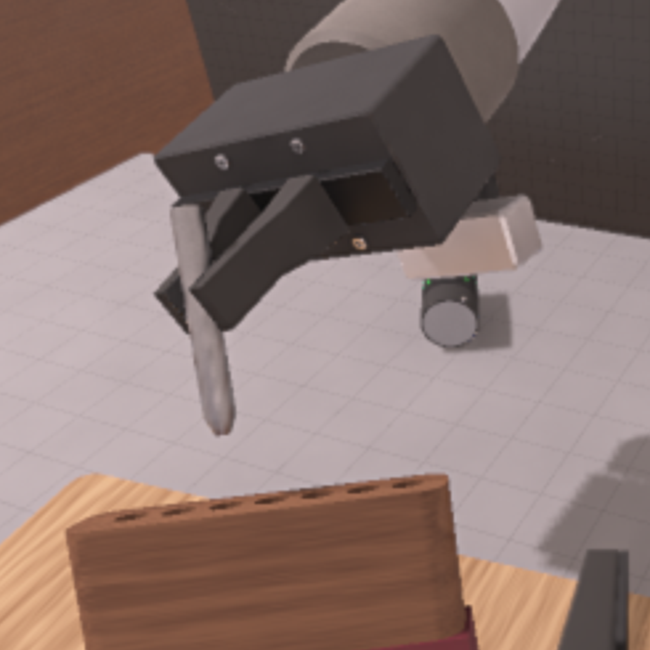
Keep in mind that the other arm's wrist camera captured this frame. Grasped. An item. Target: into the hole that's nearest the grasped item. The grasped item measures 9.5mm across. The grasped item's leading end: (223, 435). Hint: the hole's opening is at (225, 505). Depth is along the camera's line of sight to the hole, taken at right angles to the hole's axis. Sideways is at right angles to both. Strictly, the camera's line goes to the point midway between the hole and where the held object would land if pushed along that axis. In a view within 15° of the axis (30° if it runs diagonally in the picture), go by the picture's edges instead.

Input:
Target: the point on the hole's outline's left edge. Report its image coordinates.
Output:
(207, 508)
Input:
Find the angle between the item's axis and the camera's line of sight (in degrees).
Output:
87
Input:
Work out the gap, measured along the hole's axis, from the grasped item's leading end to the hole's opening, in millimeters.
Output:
21
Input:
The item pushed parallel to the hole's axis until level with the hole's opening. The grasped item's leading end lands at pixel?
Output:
(233, 503)
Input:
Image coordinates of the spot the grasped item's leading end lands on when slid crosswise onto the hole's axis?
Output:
(215, 436)
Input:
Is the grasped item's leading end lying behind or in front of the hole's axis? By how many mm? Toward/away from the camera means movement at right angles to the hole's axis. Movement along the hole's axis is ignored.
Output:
Unclear from this view: probably between 3 mm in front and 16 mm behind. A closer look or another angle would help.
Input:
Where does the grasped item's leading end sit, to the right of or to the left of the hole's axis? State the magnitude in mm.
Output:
2 mm right
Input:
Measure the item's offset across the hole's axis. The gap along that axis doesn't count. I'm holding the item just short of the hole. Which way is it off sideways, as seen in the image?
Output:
Right.
